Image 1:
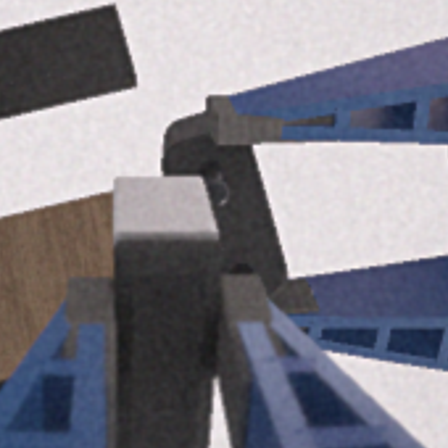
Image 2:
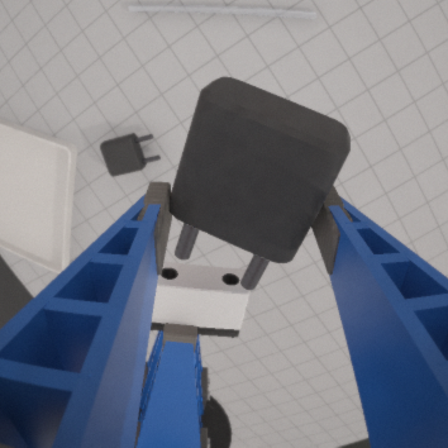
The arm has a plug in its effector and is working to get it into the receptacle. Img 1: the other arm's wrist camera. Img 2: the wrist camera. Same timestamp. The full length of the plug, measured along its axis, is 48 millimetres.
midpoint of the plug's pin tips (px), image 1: [232, 251]
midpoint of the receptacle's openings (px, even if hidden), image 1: [155, 281]
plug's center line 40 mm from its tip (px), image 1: [219, 194]
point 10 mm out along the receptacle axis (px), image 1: [152, 249]
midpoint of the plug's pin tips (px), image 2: [214, 270]
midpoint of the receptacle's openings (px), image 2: [200, 276]
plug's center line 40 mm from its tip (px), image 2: [267, 142]
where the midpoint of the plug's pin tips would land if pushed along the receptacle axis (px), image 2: [208, 307]
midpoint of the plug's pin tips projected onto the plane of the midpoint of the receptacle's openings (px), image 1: [246, 297]
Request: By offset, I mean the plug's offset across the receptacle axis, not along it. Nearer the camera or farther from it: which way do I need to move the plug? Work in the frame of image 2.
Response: Farther from it.
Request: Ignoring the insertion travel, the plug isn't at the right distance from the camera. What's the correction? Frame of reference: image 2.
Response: Move it farther from the camera.
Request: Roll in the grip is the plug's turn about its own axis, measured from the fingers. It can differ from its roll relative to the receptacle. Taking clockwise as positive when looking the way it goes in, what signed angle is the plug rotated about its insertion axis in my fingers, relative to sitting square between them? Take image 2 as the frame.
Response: 18°
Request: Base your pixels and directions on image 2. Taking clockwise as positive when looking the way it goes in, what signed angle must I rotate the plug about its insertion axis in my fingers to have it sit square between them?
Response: -18°
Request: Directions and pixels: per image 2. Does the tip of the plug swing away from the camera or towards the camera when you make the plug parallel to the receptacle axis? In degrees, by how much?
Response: towards, 4°
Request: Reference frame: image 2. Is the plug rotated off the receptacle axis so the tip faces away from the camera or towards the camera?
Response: away
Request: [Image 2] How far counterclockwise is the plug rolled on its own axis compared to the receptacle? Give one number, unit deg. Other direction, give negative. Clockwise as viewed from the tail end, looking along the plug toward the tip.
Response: -18
